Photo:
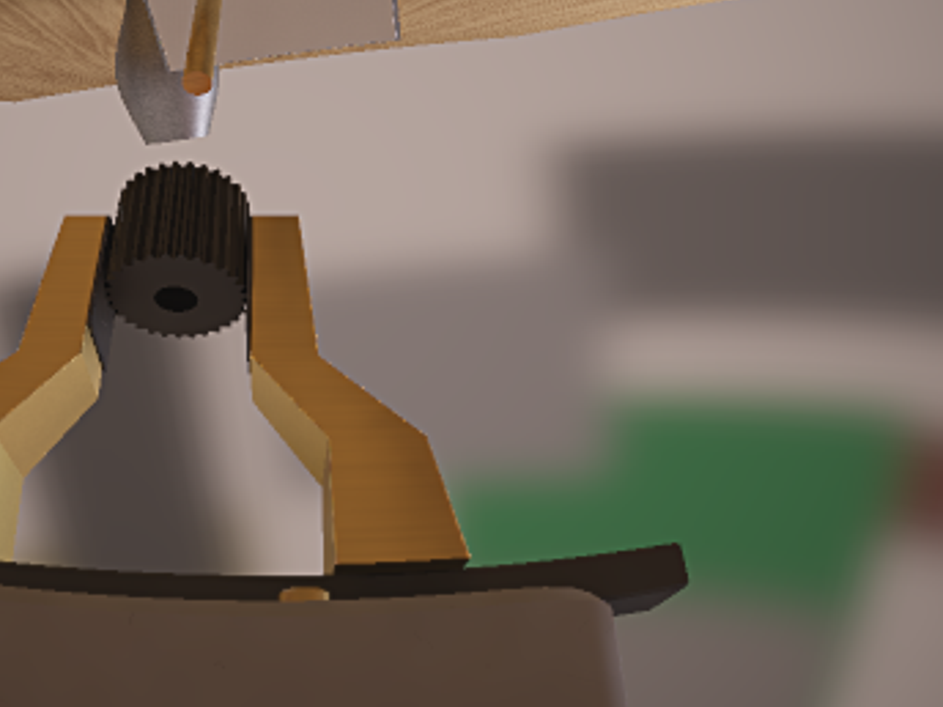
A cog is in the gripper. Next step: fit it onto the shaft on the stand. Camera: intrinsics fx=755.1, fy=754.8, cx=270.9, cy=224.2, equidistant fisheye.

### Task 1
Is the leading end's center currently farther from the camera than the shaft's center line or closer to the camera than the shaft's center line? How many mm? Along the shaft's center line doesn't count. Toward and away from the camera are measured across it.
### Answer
closer, 0.6 mm
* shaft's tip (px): (197, 83)
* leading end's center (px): (184, 208)
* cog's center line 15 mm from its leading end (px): (177, 283)
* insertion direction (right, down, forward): [0.01, -0.73, 0.68]
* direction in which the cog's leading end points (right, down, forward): [0.00, -0.76, 0.65]
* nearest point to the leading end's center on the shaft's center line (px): (180, 209)
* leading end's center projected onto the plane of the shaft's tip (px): (200, 81)
